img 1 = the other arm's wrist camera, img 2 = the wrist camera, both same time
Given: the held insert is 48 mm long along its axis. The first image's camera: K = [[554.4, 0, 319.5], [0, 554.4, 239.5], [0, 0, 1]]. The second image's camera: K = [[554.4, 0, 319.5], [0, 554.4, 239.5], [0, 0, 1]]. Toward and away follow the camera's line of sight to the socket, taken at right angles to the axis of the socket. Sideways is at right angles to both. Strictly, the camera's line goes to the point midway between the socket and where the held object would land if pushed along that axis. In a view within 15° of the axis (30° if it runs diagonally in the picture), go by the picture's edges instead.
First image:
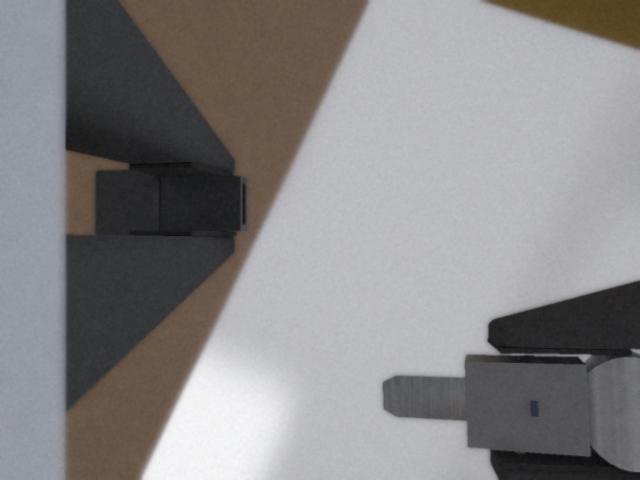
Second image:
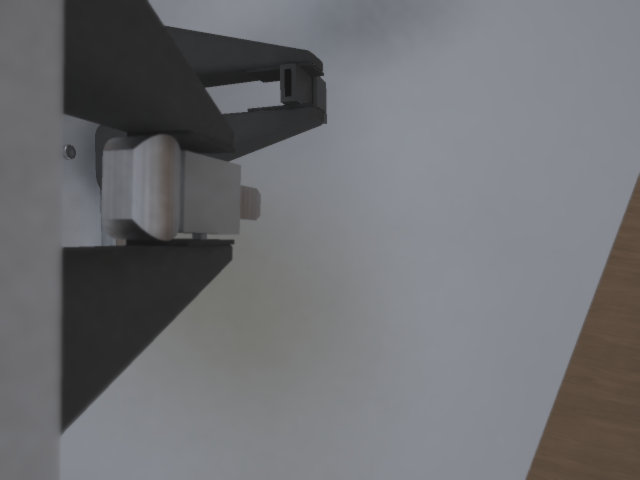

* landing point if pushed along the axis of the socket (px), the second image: (293, 208)
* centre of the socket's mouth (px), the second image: (288, 82)
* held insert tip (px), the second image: (258, 205)

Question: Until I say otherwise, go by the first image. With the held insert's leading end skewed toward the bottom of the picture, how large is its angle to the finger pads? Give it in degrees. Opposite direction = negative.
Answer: 1
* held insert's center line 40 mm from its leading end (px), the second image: (149, 189)

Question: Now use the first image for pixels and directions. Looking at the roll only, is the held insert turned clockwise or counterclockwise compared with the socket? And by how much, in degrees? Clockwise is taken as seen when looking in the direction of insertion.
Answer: clockwise, 2°
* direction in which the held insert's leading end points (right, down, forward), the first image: [-0.96, 0.04, 0.29]

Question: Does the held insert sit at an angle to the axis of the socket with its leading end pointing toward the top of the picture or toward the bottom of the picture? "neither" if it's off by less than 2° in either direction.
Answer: neither
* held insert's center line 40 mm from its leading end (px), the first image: (613, 405)
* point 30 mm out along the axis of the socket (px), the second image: (248, 51)

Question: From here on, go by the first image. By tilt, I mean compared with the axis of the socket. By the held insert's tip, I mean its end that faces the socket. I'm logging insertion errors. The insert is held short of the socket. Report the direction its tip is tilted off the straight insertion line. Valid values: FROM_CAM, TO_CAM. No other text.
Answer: FROM_CAM

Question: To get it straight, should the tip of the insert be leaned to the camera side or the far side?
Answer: Lean it 8° to the camera side.
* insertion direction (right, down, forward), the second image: [0.26, -0.02, 0.96]
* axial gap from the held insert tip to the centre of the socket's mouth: 27.6 mm
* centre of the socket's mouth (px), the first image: (244, 204)

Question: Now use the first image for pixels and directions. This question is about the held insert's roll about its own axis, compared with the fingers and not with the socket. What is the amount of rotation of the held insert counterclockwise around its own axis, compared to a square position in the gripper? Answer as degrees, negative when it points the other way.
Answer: 0
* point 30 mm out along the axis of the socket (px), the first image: (395, 202)

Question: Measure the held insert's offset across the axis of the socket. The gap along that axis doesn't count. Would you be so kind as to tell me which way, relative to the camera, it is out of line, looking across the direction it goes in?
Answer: Away from the camera

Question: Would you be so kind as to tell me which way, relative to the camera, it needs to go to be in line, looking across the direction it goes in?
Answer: Toward the camera
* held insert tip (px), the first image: (382, 395)
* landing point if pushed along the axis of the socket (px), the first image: (245, 388)
